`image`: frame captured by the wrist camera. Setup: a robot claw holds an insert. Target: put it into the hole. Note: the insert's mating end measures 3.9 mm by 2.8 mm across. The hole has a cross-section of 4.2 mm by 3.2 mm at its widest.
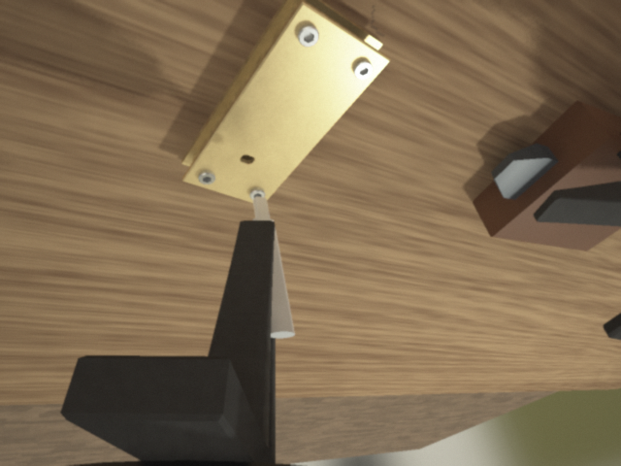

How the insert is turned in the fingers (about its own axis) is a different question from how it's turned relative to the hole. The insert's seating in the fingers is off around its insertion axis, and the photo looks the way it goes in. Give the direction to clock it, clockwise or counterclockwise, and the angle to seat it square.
counterclockwise, 25.5°
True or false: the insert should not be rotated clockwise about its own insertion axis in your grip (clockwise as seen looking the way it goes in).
True
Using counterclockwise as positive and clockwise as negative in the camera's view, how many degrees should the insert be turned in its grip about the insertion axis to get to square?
+25.5°
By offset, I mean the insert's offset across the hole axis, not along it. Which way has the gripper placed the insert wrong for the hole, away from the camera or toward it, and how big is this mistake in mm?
Away from the camera, 1 mm.
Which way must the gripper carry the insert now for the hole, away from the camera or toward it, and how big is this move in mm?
Toward the camera, 1 mm.
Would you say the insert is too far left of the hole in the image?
No
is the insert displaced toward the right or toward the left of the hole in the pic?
toward the right
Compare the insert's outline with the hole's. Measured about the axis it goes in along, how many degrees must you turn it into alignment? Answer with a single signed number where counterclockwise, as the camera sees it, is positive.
-11.8 degrees
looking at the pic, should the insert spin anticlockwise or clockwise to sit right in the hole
clockwise
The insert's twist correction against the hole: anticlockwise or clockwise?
The twist correction is clockwise.
